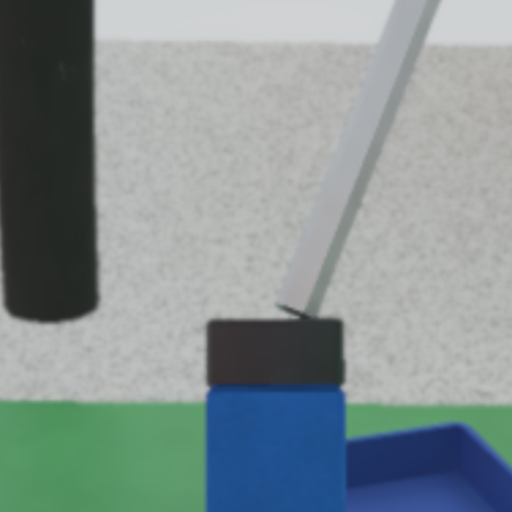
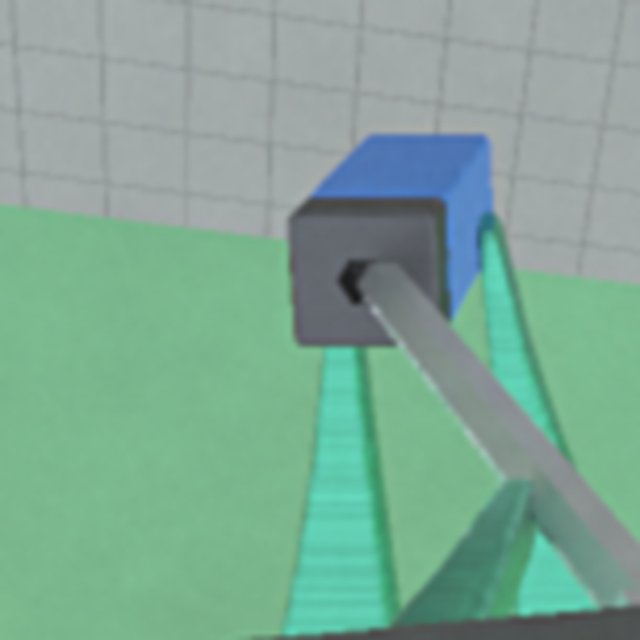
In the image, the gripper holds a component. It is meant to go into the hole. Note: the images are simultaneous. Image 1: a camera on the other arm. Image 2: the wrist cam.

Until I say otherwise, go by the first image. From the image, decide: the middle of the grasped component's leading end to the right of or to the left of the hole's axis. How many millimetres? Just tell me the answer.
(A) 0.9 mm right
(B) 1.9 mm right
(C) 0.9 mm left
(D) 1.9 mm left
B
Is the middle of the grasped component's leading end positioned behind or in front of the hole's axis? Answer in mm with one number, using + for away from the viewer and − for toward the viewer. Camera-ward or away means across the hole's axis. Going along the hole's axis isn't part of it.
0.1
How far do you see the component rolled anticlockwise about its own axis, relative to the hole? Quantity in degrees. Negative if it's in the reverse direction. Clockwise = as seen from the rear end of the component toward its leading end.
-6.5
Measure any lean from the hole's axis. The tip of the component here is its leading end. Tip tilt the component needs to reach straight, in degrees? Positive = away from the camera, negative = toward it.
+1.5°
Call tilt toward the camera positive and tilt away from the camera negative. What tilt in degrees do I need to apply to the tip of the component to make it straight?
-1.5°
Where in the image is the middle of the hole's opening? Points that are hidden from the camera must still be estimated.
[275, 322]
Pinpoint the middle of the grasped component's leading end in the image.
[293, 314]
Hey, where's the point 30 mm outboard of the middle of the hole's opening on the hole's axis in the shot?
[274, 34]
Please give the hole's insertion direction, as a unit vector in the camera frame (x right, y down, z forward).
[0.00, 1.00, -0.07]
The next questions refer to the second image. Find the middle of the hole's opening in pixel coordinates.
[363, 281]
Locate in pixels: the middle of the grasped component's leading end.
[382, 283]
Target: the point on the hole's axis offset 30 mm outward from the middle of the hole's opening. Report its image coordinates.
[284, 386]
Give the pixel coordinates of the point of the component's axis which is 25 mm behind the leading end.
[439, 354]
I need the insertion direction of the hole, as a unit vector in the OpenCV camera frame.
[-0.01, -0.24, 0.97]
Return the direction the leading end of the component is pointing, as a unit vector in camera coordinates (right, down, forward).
[-0.38, -0.19, 0.91]
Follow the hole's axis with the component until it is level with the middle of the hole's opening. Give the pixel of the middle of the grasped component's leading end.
[384, 280]
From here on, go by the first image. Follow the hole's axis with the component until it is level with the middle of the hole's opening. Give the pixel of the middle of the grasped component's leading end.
[293, 322]
